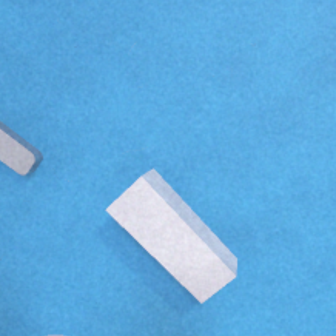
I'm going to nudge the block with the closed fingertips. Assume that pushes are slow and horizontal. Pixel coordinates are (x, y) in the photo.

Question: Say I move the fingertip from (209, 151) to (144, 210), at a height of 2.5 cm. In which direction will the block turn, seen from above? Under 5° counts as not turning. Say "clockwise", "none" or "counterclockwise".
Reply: counterclockwise
